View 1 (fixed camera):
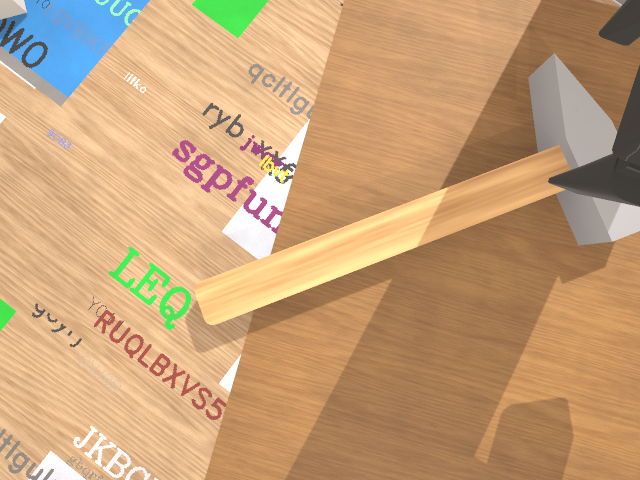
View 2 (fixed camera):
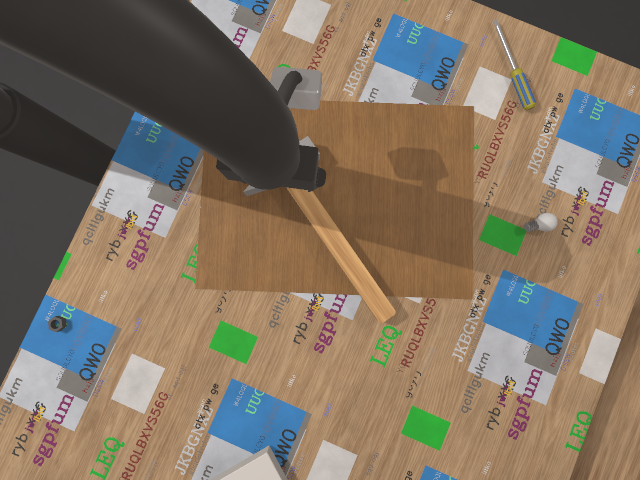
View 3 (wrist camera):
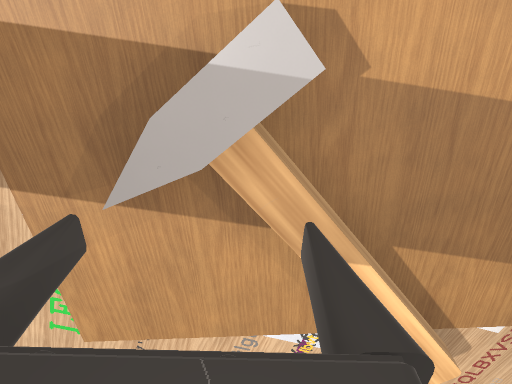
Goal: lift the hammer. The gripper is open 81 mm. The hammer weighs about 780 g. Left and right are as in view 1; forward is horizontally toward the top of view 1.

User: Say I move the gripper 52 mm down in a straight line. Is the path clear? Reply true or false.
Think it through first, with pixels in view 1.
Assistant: Path of the gripper's tip: [588, 111] to [534, 144]
Height above the table: 67 mm to 14 mm
After 37 mm, a finger hits the hammer at [558, 71].
Answer: false
